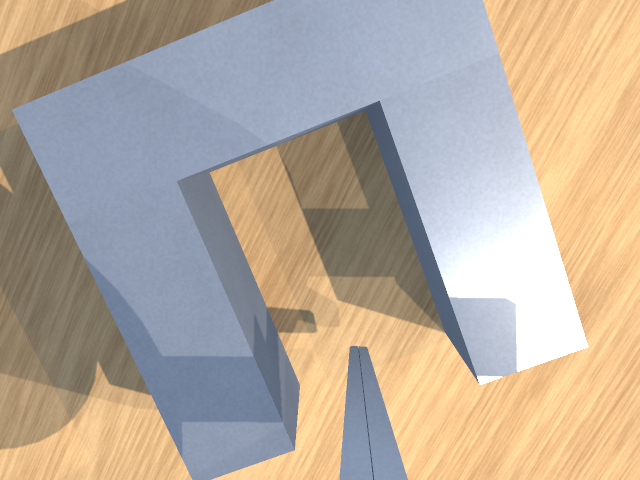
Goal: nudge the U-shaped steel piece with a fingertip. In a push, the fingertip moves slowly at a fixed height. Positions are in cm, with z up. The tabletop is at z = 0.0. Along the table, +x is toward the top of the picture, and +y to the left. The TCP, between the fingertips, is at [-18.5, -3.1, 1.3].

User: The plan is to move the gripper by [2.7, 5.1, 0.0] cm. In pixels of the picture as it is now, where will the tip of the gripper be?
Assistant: [151, 248]

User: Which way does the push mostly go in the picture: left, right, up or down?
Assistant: left

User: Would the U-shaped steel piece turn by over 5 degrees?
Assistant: Yes.
